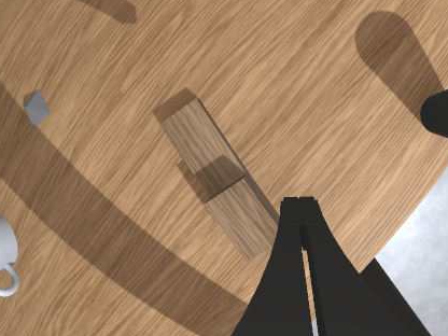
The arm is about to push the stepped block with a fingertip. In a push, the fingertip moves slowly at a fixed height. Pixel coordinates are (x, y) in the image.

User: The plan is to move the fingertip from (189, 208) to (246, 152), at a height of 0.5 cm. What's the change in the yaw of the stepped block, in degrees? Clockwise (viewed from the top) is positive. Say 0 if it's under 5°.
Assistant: 39
